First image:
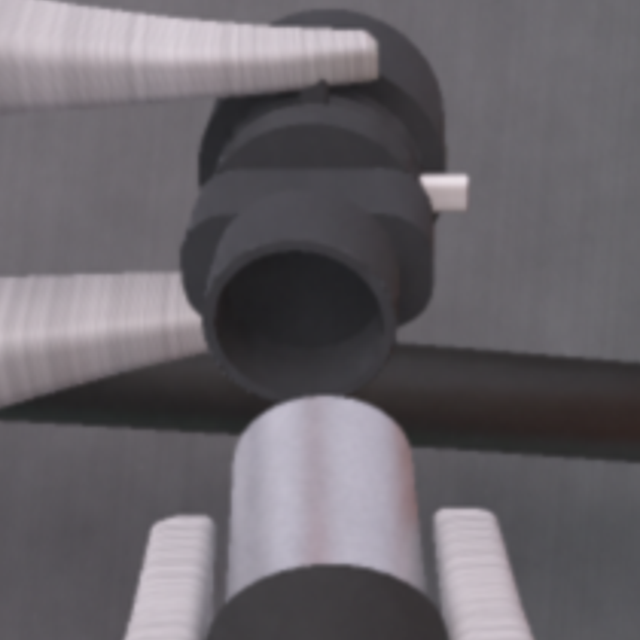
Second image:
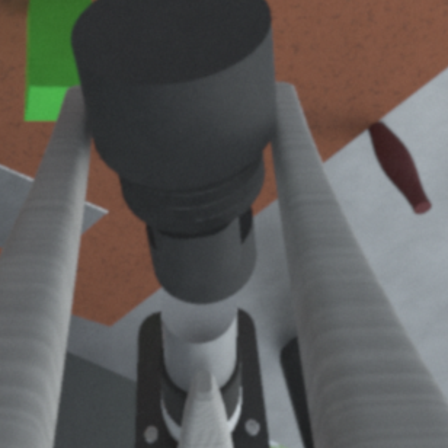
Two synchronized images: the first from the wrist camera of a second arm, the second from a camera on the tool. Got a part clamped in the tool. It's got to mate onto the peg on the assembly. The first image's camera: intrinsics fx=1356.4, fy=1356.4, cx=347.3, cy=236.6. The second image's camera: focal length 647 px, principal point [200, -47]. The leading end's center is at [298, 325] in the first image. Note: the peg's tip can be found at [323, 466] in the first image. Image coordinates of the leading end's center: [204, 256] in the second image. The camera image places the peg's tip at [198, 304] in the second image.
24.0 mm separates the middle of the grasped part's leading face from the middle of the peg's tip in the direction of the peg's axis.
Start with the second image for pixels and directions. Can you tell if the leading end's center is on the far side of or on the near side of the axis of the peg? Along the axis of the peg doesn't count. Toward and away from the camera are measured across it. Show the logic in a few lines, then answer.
The second image: leading end at [204, 256], peg at [198, 304]
The first image: leading end at [298, 325], peg at [323, 466]
Let g be the gap along the axis, d the offset away from the second image's camera, and s the offset to the right in the second image
s ≈ 1.7 mm
In the second image it looks 9.9 mm out along the axis: 0.5 g + 0.87 d - 0.01 s = 9.9
In the first image it looks 17.3 mm out along the axis: 0.67 g + 0.03 d + 0.74 s = 17.3
Solving: g = 24.1 mm, d = -2.4 mm
Answer: Near side
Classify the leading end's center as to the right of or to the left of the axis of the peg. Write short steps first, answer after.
Leading end at [204, 256], peg at [198, 304]
Gap along the axis ≈ 24.0 mm
Pushed straight on, it lands at [205, 313]
Its miss has a component of 6.6 px right
Scale that way ≈ 3.91 px/mm
Offset = 6.6 / 3.91 = 1.7 mm
Answer: Right
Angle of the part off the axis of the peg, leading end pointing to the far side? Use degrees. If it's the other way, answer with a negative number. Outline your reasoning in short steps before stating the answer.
Leading end at [204, 256]
50 mm back along its center line: [180, 88]
If it were straight, that would be at [202, 100]
The difference has a component of 14.0 px to the far side
At about 3.59 px/mm, that's 14.0 / 3.59 = 3.9 mm
Its tail end leans asin(3.9 / 50) = 4° that way, so its leading end points to the near side
Answer: -4
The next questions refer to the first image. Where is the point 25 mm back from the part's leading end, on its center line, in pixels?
[313, 231]
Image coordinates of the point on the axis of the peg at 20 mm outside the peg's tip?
[320, 354]
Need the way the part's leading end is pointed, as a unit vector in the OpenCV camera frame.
[-0.05, 0.47, -0.88]
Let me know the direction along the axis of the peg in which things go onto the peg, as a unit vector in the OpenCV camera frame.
[0.03, 0.54, -0.84]
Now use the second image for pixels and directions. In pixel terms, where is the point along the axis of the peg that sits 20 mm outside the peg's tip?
[197, 257]
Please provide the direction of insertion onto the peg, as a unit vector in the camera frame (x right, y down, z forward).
[0.01, 0.85, 0.52]
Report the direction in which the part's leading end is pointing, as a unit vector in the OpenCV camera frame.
[0.10, 0.89, 0.45]
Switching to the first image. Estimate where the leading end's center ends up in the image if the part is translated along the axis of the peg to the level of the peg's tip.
[299, 455]
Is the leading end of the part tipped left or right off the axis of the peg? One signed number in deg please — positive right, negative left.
-5
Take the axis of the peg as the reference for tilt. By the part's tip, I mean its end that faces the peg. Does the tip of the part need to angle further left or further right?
Further right
